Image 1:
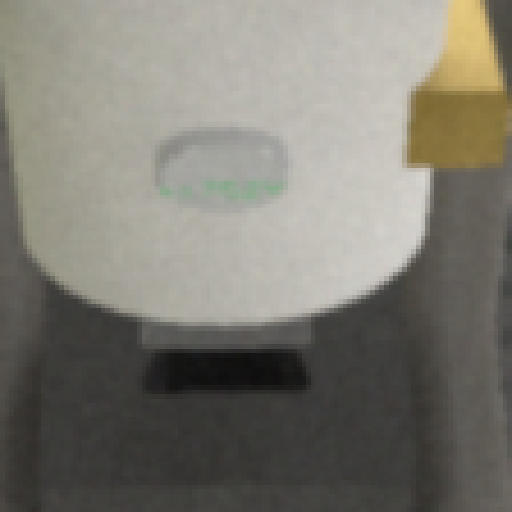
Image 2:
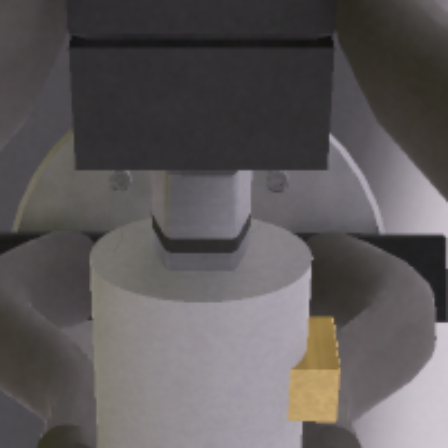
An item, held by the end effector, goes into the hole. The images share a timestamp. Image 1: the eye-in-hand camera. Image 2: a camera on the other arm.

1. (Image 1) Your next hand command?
It's lined up and straight, so guide it straight in.
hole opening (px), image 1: [225, 356]
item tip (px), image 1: [225, 316]
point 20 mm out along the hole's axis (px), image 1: [225, 199]
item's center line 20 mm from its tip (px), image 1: [222, 150]
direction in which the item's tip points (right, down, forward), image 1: [0.01, 0.62, 0.78]
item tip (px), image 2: [201, 161]
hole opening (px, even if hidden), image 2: [201, 114]
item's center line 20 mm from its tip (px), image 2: [200, 312]
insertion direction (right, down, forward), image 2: [0.00, -0.90, -0.43]
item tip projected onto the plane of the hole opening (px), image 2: [201, 113]
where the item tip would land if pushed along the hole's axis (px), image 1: [225, 358]

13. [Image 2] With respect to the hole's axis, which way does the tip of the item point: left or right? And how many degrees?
0 degrees
